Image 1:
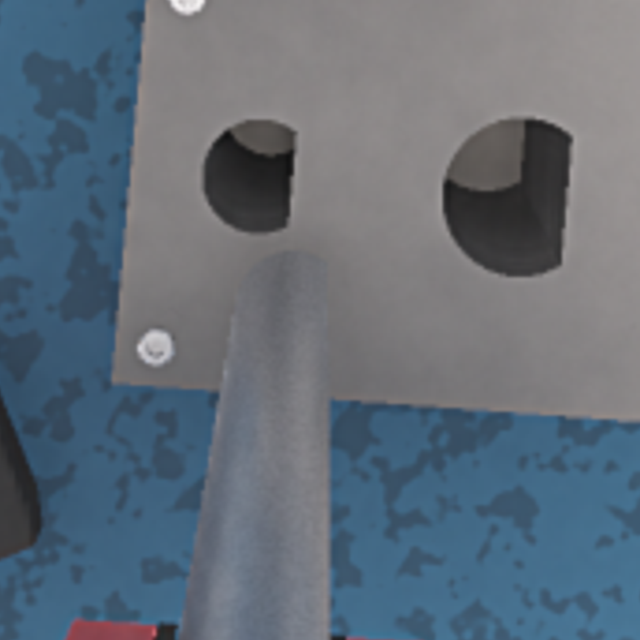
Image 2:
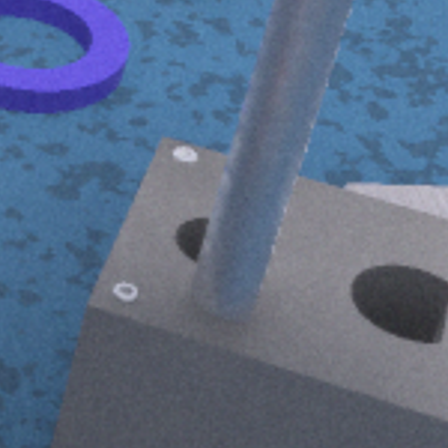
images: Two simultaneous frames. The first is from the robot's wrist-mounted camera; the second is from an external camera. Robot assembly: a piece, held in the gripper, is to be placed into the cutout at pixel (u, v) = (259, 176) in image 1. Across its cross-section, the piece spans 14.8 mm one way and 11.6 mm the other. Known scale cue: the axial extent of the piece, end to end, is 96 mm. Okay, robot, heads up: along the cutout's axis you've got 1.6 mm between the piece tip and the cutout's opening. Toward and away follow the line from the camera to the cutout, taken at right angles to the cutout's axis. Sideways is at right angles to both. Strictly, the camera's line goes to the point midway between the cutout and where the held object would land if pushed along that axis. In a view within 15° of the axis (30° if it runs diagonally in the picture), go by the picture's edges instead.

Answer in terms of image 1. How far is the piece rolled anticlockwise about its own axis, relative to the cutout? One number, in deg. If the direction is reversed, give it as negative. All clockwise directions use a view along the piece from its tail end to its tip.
0
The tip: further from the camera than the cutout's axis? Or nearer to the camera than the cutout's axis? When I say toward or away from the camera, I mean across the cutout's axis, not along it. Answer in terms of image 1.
Further
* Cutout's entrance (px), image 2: (216, 243)
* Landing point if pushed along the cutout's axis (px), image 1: (292, 301)
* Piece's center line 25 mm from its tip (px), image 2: (265, 189)
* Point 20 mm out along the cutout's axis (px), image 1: (251, 222)
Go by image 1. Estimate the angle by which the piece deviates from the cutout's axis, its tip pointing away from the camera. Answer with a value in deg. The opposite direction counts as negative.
-1
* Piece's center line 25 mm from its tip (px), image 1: (286, 388)
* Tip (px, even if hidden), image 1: (292, 305)
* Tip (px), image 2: (231, 297)
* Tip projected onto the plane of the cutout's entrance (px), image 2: (229, 303)
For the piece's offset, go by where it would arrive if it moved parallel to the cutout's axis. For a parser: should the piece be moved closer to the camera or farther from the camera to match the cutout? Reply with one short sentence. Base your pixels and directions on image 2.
It should be moved farther from the camera.
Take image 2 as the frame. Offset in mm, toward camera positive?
16 mm
